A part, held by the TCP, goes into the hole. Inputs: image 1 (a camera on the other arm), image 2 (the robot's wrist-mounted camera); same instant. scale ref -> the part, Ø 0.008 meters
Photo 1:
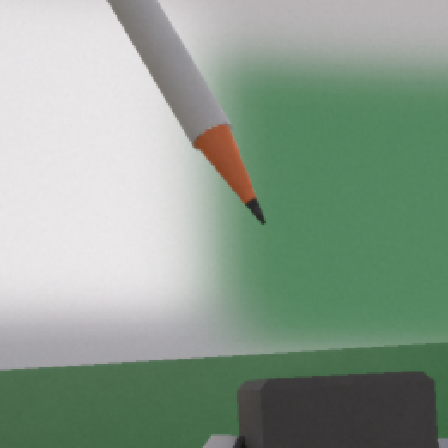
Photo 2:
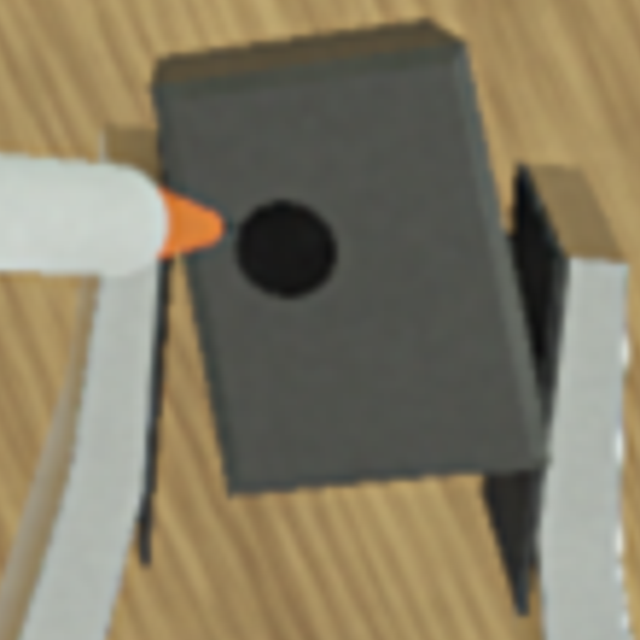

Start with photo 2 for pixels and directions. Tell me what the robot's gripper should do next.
Tilt the part's back end 27° right and 7° toward the bottom of the picture, pivoting on its leading end. Shift the part 4.3 mm right and 4.7 mm toward the bottom of the picture. Then slide it straight in.
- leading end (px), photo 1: (264, 223)
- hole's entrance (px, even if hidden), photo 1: (296, 378)
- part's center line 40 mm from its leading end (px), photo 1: (153, 36)
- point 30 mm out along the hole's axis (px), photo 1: (287, 204)
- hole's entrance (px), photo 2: (285, 249)
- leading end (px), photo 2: (234, 229)
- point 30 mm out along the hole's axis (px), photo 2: (295, 297)
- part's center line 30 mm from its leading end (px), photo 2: (34, 214)
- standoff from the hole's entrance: 27.7 mm
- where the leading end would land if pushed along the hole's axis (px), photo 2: (231, 192)
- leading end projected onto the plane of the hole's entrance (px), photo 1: (271, 379)

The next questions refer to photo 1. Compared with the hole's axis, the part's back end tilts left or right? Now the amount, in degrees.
left, 27°

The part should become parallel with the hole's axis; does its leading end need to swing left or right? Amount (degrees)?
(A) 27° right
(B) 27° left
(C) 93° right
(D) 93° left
B
